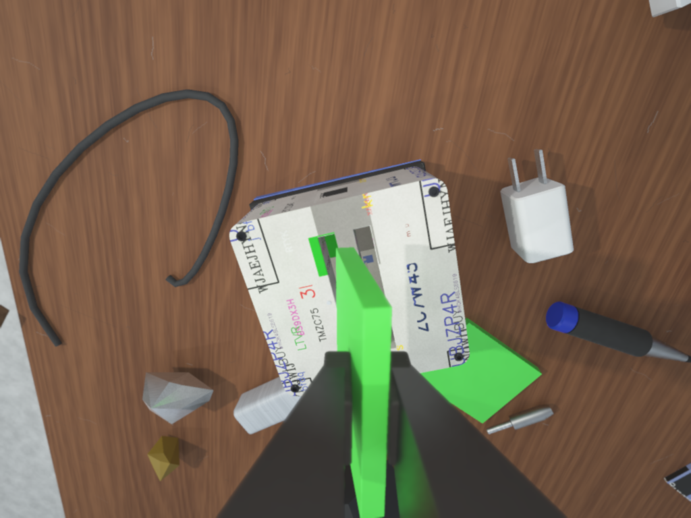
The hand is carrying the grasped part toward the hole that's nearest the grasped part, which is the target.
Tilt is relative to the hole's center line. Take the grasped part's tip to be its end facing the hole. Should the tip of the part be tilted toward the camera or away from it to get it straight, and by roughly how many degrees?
Toward the camera, 4.2°

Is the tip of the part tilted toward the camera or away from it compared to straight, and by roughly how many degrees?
Away from the camera, 4.2°

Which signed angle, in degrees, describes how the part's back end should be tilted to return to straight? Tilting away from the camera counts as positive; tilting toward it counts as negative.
+4.2°

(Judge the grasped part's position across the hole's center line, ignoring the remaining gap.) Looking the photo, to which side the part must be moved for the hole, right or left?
Left

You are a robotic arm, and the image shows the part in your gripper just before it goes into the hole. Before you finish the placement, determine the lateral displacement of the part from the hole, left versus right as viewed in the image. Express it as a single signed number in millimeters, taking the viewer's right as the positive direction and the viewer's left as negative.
+1 mm

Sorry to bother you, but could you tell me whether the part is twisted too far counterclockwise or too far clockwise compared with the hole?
Clockwise

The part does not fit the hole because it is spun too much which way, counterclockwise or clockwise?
clockwise

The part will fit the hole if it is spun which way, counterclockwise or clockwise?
counterclockwise

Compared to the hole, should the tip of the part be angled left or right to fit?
Right.

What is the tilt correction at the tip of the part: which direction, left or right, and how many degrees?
Right, 7.9°

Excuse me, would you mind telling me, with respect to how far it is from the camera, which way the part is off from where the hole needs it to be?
Too near the camera

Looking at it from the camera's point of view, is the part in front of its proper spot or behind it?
front

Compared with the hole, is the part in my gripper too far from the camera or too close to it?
It's too close to the camera.
